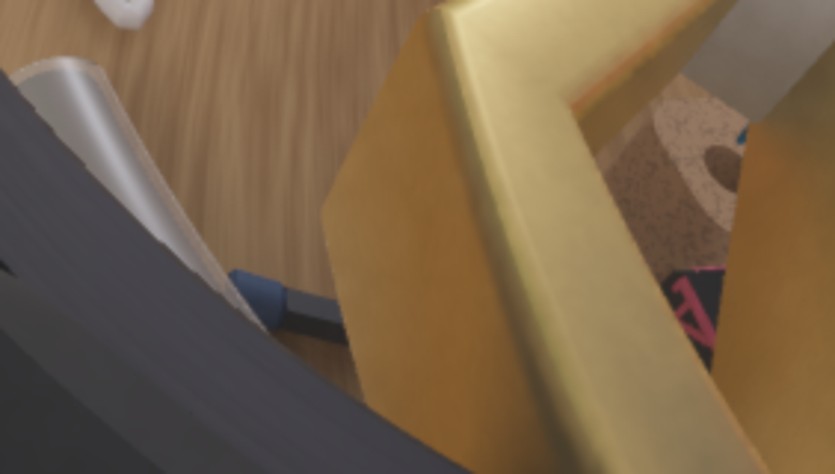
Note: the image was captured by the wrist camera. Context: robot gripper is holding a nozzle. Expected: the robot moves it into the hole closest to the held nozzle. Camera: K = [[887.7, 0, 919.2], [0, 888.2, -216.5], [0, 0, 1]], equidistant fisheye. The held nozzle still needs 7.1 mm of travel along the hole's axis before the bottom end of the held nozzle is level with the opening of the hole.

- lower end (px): [739, 142]
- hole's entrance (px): [730, 169]
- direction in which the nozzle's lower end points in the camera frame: [-0.63, 0.76, 0.14]
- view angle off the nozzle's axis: 57 deg
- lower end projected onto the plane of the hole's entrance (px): [716, 166]
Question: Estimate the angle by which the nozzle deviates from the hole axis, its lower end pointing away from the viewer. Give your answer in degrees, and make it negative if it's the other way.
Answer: -1
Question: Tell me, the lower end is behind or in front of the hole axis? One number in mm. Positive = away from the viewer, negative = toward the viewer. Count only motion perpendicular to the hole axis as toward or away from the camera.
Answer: -2.0
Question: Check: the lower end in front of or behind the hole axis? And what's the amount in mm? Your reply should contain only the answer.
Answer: 2.0 mm in front
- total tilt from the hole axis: 1 deg
